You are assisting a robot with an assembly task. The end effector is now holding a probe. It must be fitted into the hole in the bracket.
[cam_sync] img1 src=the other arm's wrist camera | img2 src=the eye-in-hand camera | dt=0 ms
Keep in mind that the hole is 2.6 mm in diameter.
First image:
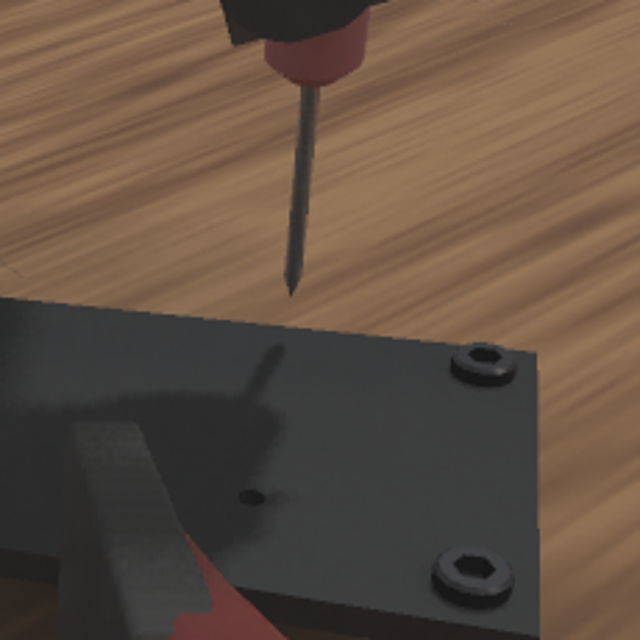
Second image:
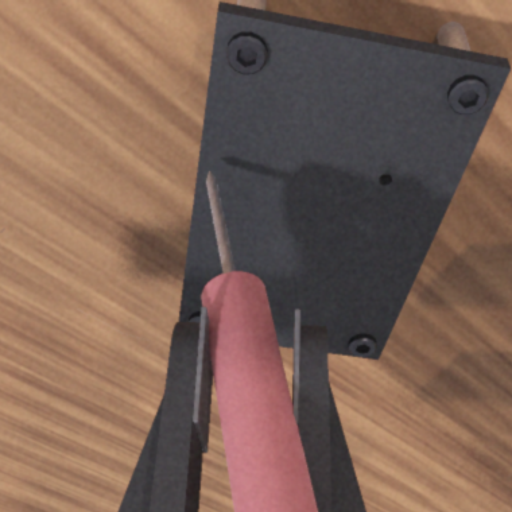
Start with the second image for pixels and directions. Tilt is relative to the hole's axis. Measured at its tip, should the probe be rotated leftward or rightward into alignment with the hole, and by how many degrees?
Rightward, 11°
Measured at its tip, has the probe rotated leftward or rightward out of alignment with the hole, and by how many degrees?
Leftward, 11°
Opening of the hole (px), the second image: [385, 179]
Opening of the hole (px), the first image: [251, 497]
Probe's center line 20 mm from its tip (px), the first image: [305, 145]
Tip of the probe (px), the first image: [291, 295]
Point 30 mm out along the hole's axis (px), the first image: [269, 213]
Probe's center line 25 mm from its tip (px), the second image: [228, 269]
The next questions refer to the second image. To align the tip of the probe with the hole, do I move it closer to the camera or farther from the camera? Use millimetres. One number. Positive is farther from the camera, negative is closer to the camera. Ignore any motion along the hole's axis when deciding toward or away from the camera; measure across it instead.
6
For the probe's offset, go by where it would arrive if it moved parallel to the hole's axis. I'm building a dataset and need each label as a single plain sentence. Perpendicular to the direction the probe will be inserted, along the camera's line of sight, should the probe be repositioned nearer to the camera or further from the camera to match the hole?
It should be repositioned further from the camera.
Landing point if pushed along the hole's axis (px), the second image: [212, 153]
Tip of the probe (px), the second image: [209, 171]
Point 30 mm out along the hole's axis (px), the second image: [399, 295]
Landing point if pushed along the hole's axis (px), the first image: [288, 336]
